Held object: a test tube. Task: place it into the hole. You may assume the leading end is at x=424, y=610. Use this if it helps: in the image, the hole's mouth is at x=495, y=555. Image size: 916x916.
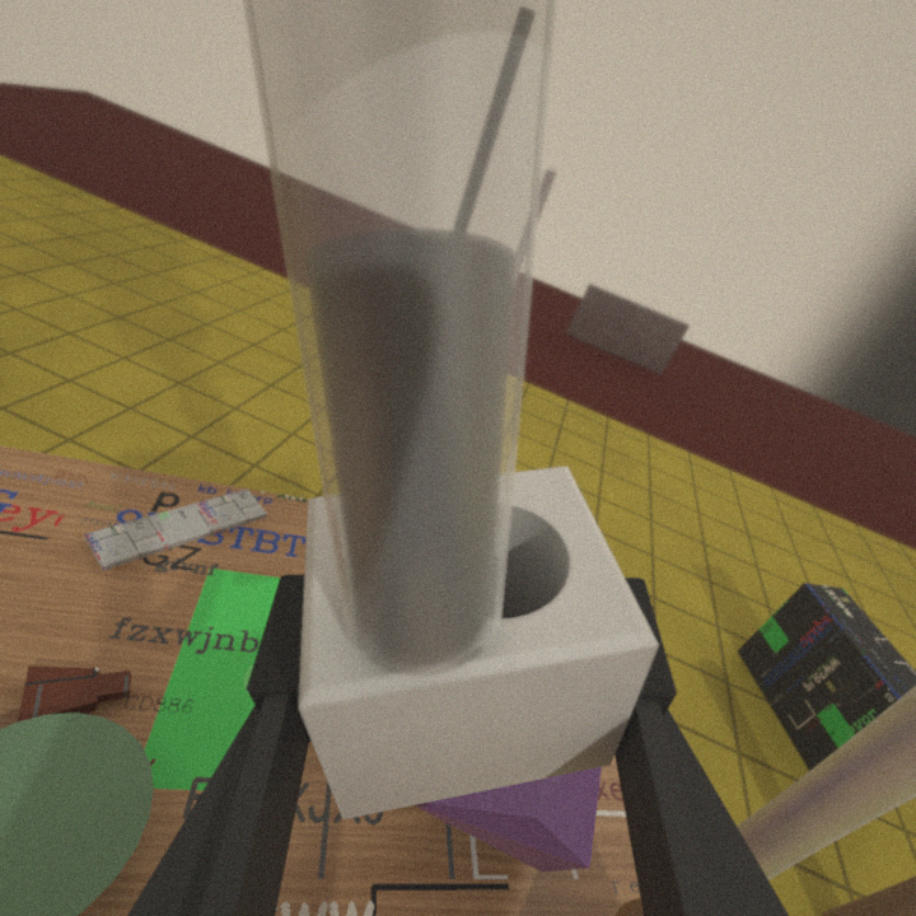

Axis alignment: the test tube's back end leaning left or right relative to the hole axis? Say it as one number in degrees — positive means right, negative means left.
1.1

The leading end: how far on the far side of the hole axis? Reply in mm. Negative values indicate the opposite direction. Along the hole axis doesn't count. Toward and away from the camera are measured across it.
-8

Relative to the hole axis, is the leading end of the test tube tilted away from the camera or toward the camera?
Toward

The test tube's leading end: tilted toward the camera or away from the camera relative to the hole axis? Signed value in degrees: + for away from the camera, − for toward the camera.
-4.3

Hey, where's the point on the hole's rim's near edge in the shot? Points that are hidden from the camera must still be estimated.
x=499, y=619

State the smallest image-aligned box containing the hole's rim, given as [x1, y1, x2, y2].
[421, 503, 570, 619]

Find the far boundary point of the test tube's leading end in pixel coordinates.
x=427, y=559

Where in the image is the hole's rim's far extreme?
x=491, y=503

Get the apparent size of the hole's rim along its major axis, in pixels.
149 px

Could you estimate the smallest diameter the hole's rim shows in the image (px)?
115 px

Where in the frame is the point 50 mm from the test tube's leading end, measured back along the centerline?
x=403, y=37

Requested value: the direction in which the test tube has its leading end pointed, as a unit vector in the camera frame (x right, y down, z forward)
[-0.01, 0.82, 0.57]

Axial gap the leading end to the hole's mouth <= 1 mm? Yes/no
Yes

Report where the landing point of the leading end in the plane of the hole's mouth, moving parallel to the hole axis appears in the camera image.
x=424, y=614
